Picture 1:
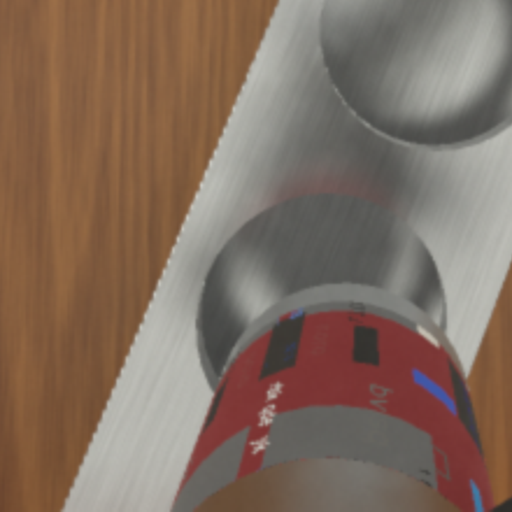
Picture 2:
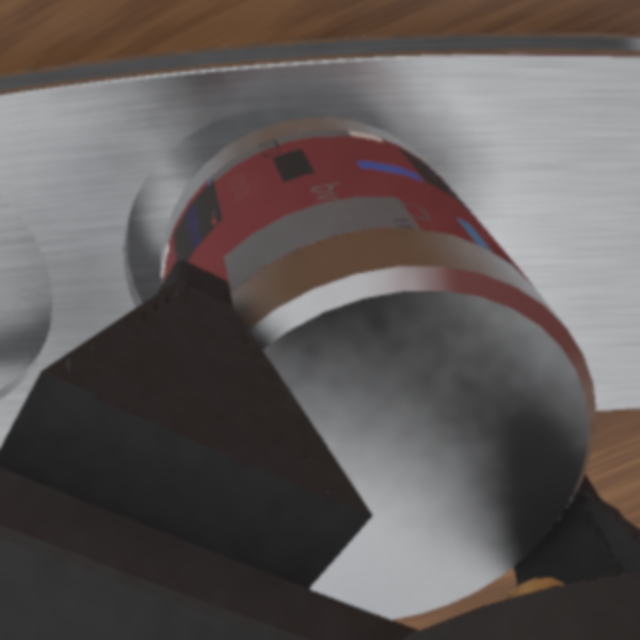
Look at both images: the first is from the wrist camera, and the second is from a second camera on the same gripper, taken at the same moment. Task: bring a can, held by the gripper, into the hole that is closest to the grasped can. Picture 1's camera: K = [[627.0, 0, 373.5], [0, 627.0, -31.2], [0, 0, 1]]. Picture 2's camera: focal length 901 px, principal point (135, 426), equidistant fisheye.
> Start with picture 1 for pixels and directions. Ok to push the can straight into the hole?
No. Swing the can's rear end 5.1° right and 3.1° to the near side, pivoting on its leading end. Shift the can 4 mm left and 9 mm to the near side. Then push it straight in.
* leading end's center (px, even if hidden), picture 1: (344, 403)
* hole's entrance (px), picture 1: (323, 320)
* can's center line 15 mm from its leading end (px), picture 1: (340, 454)
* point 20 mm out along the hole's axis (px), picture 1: (324, 364)
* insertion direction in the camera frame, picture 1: [-0.09, 0.06, 0.99]
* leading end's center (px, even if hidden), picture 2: (312, 261)
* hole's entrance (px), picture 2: (277, 260)
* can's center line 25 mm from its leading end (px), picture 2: (338, 325)
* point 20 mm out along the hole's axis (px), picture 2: (282, 299)
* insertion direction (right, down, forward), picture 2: [0.09, -0.53, 0.84]
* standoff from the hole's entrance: 20 mm
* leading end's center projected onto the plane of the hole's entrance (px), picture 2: (304, 224)
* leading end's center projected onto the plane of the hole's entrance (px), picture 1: (341, 353)
